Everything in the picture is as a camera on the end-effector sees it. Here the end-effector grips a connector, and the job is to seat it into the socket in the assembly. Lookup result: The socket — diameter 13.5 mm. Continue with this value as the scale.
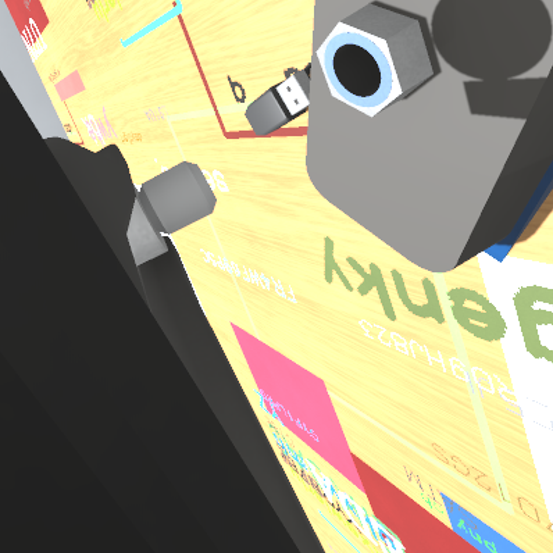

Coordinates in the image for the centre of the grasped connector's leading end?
(206, 182)
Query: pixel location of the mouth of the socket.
(356, 70)
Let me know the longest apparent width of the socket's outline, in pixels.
58 px
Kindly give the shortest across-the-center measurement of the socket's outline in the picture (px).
42 px
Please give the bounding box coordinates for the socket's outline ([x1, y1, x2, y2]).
[333, 43, 381, 96]
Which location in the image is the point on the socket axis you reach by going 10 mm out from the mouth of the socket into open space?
(319, 93)
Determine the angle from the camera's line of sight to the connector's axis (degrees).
87 deg
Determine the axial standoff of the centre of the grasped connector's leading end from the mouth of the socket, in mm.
46 mm
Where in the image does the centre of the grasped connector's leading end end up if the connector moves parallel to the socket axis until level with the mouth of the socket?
(391, 70)
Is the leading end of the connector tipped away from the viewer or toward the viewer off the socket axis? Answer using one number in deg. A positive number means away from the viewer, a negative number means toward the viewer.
-16
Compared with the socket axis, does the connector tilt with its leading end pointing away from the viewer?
No
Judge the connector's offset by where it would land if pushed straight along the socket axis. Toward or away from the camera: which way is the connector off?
Toward the camera
